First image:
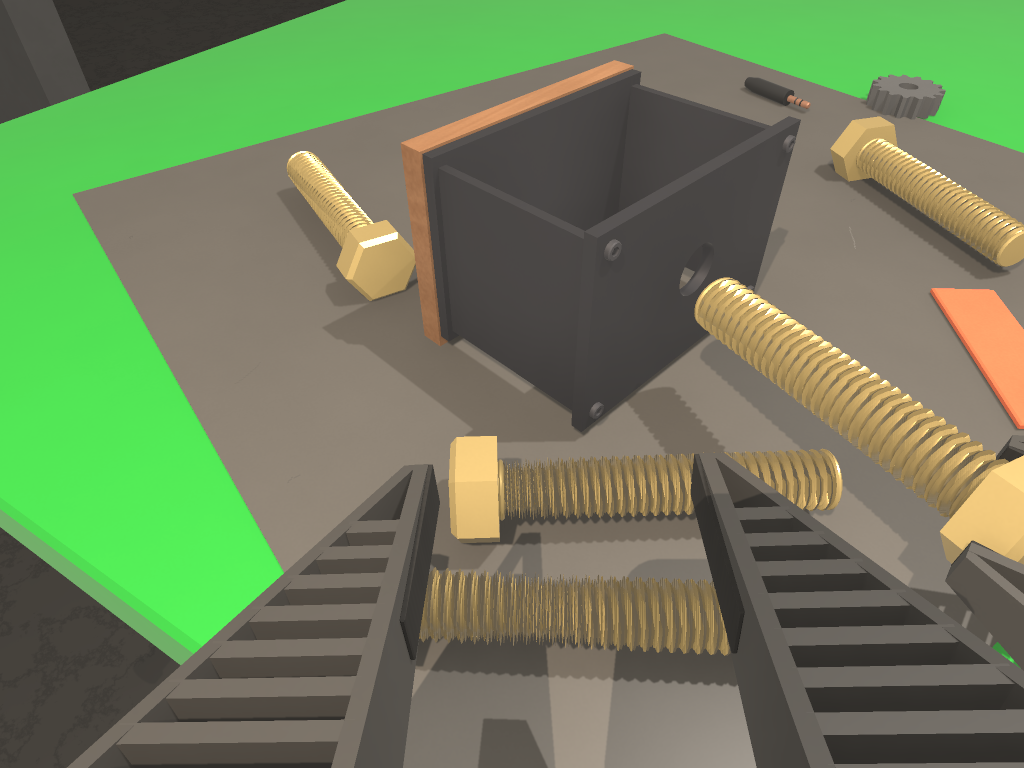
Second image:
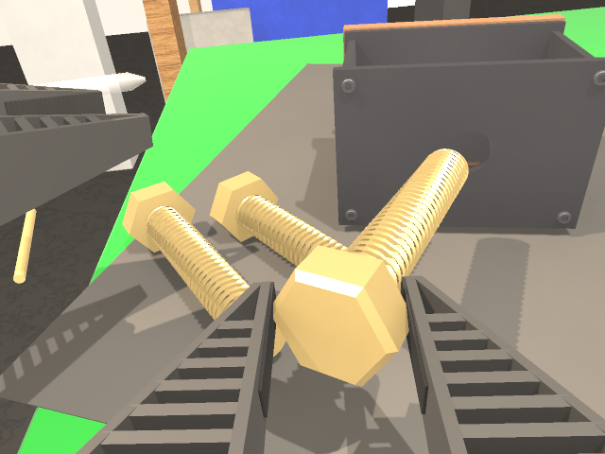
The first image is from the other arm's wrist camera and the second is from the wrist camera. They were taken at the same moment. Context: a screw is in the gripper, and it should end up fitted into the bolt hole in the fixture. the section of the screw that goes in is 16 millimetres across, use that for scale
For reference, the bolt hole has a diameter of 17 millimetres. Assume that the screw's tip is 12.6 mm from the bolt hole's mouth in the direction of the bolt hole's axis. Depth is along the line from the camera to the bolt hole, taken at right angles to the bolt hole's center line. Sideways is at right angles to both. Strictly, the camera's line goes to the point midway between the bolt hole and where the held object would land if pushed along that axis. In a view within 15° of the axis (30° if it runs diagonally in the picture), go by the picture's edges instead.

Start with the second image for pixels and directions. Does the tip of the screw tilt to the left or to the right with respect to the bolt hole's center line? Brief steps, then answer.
Tip at (446, 169)
50 mm back along its center line: (400, 231)
If it were straight, that would be at (466, 254)
The difference has a component of 55.8 px to the left
At about 3.82 px/mm, that's 55.8 / 3.82 = 14.6 mm
Its tail end leans asin(14.6 / 50) = 17° that way, so its tip points to the right
Answer: right
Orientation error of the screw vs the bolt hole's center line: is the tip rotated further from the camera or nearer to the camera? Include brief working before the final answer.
Tip at (446, 169)
50 mm back along its center line: (400, 231)
If it were straight, that would be at (466, 254)
The difference has a component of 31.2 px nearer to the camera
At about 3.04 px/mm, that's 31.2 / 3.04 = 10.3 mm
Its tail end leans asin(10.3 / 50) = 12° that way, so its tip points further from the camera
Answer: further
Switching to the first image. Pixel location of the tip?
(716, 301)
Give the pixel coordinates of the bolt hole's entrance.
(696, 269)
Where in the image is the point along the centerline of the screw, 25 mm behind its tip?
(777, 346)
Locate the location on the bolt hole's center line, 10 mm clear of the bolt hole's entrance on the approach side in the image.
(726, 283)
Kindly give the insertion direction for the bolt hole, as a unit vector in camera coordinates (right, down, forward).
[-0.70, -0.48, 0.53]
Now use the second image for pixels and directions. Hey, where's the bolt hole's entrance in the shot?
(467, 152)
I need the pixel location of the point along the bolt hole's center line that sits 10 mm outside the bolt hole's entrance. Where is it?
(471, 164)
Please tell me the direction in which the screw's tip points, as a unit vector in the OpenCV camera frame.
[0.48, -0.43, 0.77]
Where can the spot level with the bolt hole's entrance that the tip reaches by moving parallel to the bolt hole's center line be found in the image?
(442, 153)
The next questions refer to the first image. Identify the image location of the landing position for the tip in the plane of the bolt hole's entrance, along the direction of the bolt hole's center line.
(678, 283)
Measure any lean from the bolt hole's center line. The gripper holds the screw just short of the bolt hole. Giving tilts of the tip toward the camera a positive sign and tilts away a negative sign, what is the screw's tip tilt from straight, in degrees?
-20°
